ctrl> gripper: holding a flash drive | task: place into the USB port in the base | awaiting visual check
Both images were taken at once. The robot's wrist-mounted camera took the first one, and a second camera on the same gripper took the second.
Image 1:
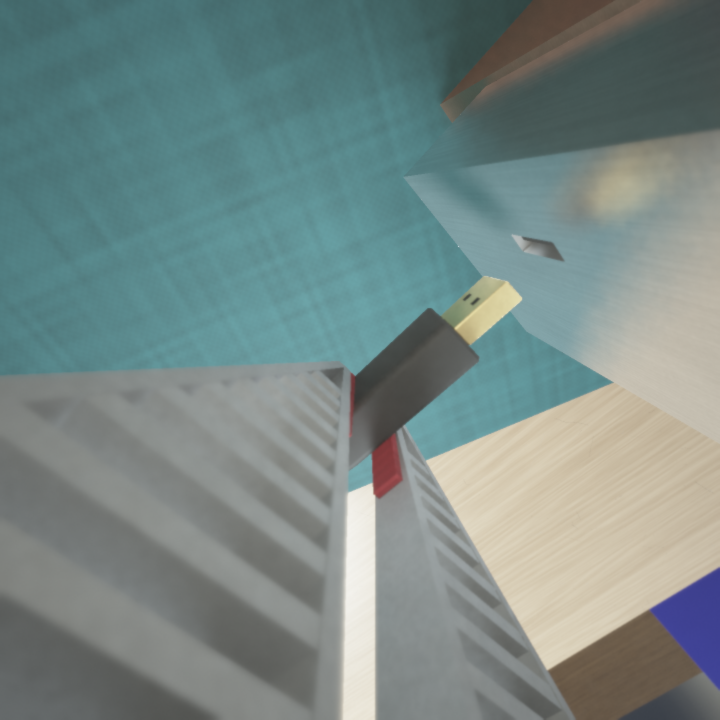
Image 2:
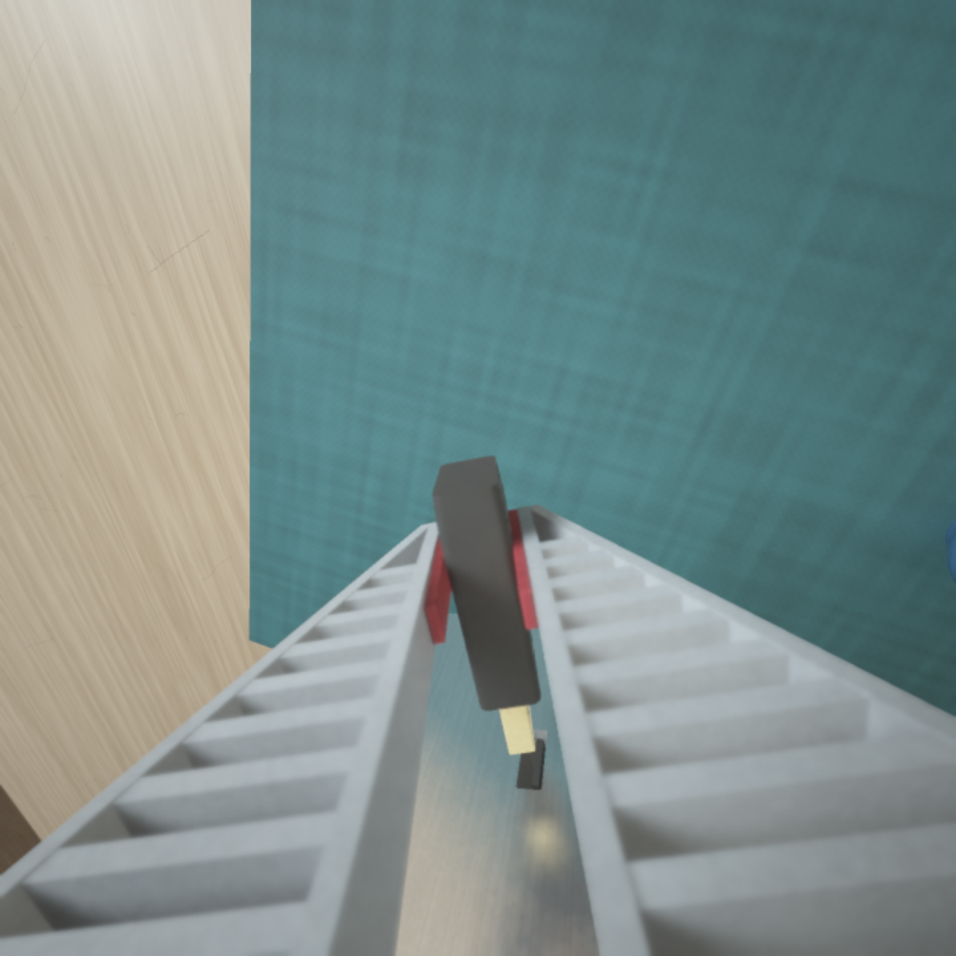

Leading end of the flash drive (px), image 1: [502, 286]
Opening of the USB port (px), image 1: [536, 247]
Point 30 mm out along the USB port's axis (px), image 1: [417, 360]
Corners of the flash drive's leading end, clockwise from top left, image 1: [484, 275], [507, 280], [523, 299], [498, 290]
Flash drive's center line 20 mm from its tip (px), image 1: [422, 357]
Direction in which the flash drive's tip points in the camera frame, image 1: [0.71, -0.67, -0.23]
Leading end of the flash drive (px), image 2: [519, 725]
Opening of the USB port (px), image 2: [532, 757]
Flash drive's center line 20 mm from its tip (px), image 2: [500, 634]
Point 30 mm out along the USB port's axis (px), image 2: [503, 630]
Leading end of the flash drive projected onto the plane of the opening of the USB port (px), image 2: [528, 759]
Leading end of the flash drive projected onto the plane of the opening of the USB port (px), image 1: [540, 250]
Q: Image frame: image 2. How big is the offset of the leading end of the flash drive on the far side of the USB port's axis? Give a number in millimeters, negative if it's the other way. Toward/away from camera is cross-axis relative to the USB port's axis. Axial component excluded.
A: -0.2
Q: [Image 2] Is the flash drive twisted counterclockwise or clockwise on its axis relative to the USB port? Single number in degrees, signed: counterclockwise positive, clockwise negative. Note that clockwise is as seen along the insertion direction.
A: +13
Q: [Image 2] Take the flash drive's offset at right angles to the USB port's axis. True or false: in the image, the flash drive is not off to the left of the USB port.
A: False
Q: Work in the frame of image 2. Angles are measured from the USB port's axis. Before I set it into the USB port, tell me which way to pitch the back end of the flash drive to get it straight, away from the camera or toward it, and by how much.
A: Toward the camera by 2°
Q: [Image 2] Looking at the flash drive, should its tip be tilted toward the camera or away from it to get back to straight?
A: away
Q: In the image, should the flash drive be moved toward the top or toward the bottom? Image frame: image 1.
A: Top
